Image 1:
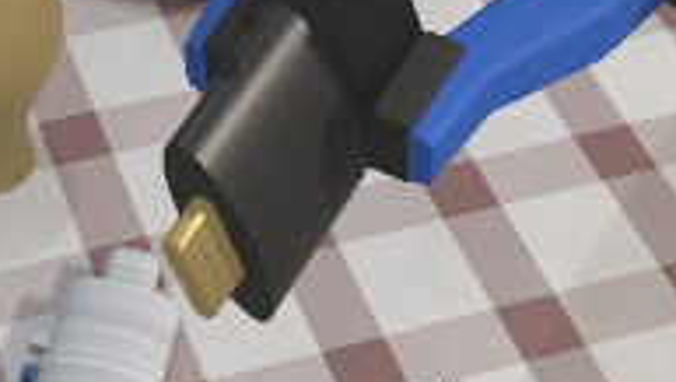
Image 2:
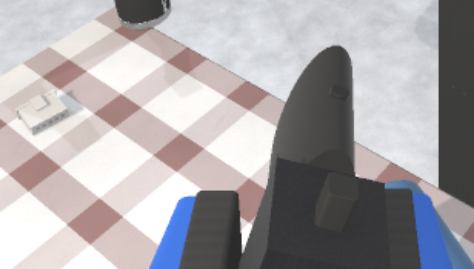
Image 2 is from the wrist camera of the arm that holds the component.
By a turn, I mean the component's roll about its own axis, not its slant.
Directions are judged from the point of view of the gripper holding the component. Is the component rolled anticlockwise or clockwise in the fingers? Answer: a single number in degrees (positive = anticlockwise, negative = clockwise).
-18
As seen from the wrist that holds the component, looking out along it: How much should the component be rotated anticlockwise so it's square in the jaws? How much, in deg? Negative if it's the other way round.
+18
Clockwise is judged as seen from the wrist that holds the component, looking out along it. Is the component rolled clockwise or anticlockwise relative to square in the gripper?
Clockwise
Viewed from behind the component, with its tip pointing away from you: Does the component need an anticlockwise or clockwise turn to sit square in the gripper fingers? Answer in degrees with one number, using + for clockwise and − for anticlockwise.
-18
